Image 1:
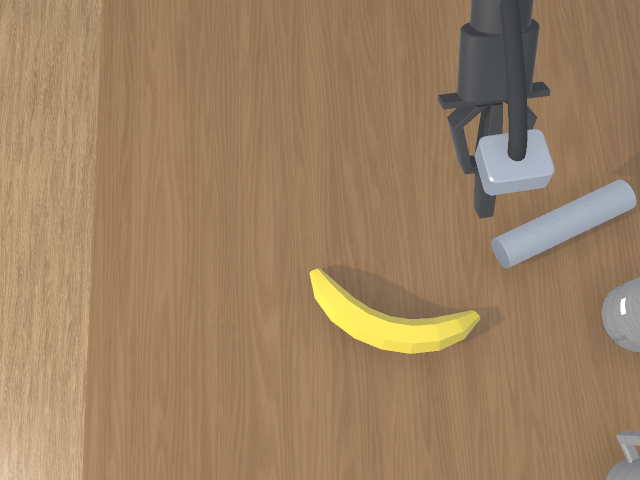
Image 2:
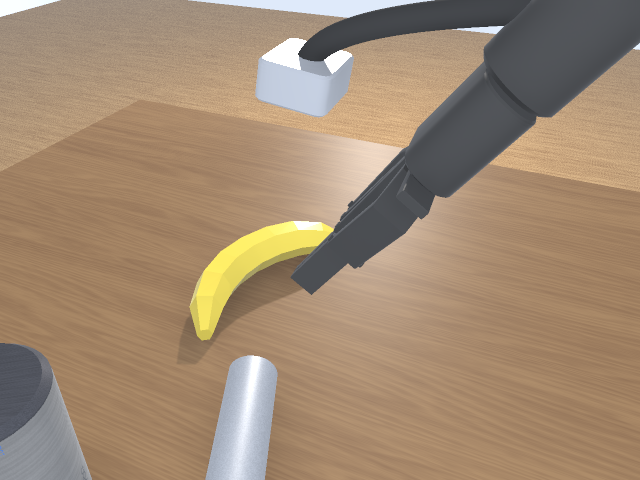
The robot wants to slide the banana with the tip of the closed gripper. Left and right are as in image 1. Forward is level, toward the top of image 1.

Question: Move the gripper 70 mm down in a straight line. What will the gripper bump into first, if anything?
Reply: Nothing
